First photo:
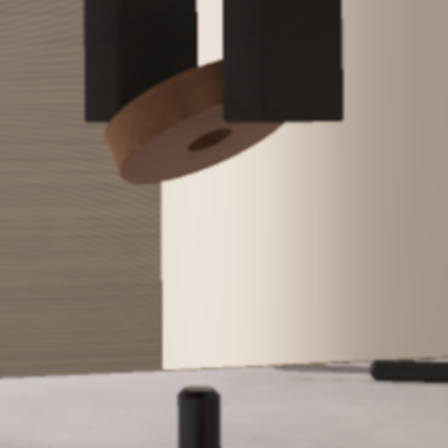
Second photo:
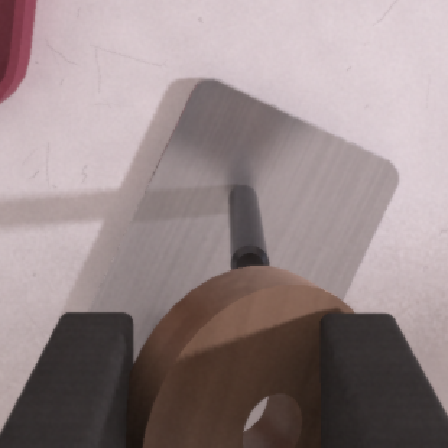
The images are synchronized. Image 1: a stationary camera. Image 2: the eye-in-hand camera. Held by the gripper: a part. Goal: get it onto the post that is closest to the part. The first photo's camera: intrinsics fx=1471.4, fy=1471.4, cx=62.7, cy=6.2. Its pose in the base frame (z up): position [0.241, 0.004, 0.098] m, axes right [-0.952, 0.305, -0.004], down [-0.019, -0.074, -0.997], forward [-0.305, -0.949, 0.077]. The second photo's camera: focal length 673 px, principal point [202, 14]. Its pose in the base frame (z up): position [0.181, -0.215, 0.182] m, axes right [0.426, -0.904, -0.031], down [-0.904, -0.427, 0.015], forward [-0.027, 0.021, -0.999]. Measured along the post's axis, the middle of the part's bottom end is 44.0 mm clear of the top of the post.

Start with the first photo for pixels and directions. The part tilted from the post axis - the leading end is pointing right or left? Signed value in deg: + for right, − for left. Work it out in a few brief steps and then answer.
Leading end at [209, 139]
10 mm back along its center line: [187, 91]
If it were straight, that would be at [209, 83]
The difference has a component of 21.4 px left
At about 5.57 px/mm, that's 21.4 / 5.57 = 3.8 mm
Its rear end leans asin(3.8 / 10) = 22° that way, so its leading end points right
Final answer: 22
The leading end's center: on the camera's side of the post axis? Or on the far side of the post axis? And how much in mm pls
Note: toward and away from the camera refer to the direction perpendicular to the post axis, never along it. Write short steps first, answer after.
The first photo: leading end at [209, 139], post at [198, 388]
The second photo: leading end at [241, 399], post at [250, 266]
Let g be the gap along the axis, d the offset away from the first photo's camera, and s the offset to the right in the first photo
s ≈ 2.4 mm
In the first photo it looks 43.0 mm out along the axis: 0.98 g + 0.18 d = 43.0
In the second photo it looks 16.1 mm out along the axis: 0.37 g + 0.76 d + 0.54 s = 16.1
Solving: g = 44.3 mm, d = -2.1 mm
Final answer: camera's side, 2.1 mm
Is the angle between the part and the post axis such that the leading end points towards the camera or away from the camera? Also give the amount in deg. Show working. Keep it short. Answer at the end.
If it were straight, the part would be seen about 89° from end-on
It's seen about 107° from end-on
Its rear end leans 107 - 89 = 18° away from the camera, so its leading end points towards the camera
Final answer: towards, 18°
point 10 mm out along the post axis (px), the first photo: [198, 331]
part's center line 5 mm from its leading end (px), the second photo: [261, 419]
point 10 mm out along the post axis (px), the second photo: [252, 288]
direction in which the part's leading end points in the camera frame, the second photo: [-0.46, 0.02, 0.89]
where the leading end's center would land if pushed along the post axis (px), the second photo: [235, 268]
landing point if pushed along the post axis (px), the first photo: [212, 390]
